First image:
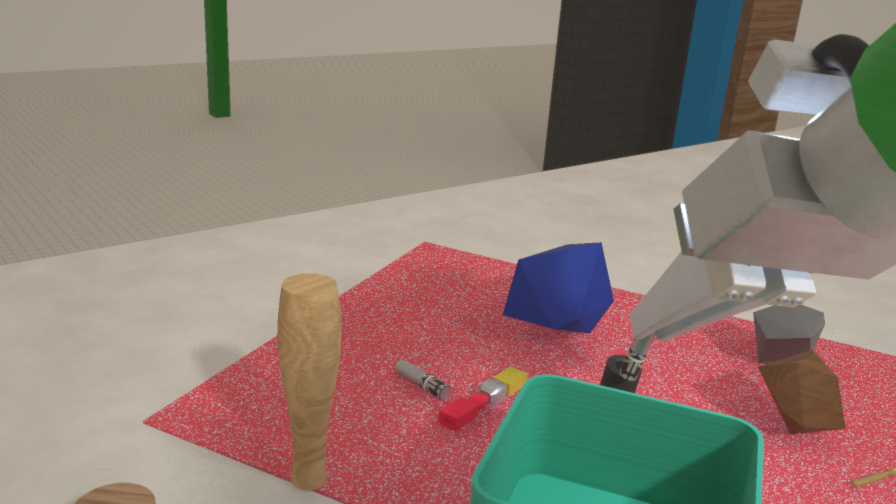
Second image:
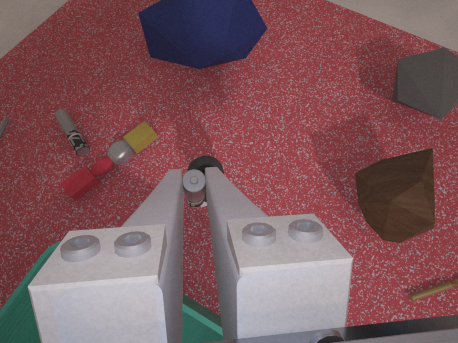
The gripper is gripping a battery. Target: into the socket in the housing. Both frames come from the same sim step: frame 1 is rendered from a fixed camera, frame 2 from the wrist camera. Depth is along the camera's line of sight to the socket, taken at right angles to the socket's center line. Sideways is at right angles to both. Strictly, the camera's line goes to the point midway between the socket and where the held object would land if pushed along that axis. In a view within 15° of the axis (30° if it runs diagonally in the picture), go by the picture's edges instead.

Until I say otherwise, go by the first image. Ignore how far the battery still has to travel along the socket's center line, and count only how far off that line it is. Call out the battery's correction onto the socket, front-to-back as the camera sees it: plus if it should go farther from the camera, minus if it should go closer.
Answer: +16.9 mm
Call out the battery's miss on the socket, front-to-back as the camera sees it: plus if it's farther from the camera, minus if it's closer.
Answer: -16.9 mm
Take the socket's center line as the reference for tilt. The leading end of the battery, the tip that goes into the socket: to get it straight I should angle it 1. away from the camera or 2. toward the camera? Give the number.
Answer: 1
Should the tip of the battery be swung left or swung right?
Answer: It should be swung right.
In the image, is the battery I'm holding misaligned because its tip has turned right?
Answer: No
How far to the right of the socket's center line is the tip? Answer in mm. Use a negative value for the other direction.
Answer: 3.4
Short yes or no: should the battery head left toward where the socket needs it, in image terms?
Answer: Yes
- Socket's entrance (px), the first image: (624, 365)
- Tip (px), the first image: (627, 375)
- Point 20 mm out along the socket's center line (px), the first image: (632, 339)
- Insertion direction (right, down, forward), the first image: [-0.14, 0.85, 0.51]
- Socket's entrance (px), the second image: (205, 173)
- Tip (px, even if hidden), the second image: (195, 198)
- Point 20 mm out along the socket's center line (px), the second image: (201, 164)
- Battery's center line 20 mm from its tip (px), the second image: (194, 191)
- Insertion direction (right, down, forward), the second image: [0.02, 0.25, 0.97]
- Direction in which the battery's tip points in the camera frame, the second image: [-0.09, 0.26, 0.96]
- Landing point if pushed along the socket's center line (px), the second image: (196, 200)
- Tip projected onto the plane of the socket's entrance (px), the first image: (625, 382)
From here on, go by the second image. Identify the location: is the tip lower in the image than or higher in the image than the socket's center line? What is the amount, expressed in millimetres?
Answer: 16.5 mm lower
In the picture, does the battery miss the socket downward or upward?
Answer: It misses downward in the picture.
